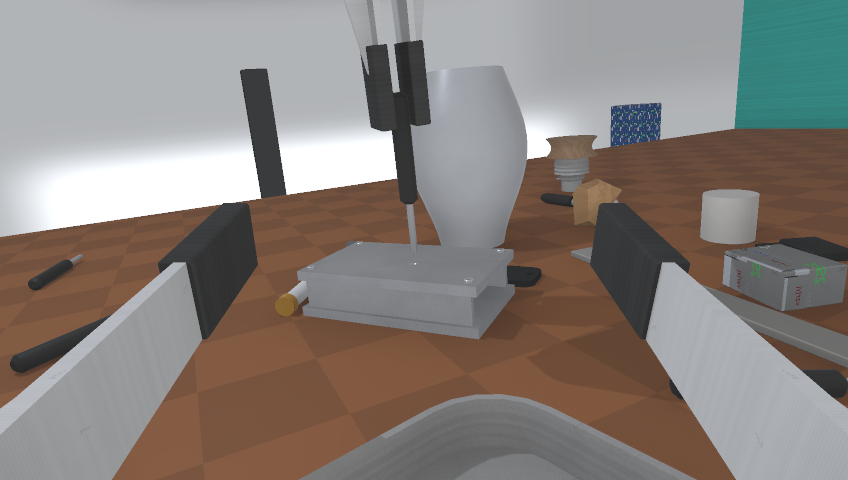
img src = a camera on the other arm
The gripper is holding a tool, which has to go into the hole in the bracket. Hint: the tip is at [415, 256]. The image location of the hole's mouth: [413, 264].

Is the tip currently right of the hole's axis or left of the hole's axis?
right

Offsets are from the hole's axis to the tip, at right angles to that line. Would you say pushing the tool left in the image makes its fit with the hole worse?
No

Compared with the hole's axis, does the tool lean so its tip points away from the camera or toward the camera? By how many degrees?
6° away

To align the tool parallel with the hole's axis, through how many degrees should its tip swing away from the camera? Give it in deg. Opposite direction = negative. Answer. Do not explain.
-6

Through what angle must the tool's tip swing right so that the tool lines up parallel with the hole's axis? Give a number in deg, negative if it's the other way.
-1

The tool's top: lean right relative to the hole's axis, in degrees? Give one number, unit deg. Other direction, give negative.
-1

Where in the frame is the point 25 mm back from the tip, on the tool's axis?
[410, 211]

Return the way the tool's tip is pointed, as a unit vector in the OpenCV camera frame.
[0.09, 0.93, 0.37]

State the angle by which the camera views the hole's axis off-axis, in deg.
72

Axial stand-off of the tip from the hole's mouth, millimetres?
3.9 mm

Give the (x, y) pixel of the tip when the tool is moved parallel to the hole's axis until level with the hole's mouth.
[415, 263]

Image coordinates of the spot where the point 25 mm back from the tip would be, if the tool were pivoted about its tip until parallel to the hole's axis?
[411, 210]
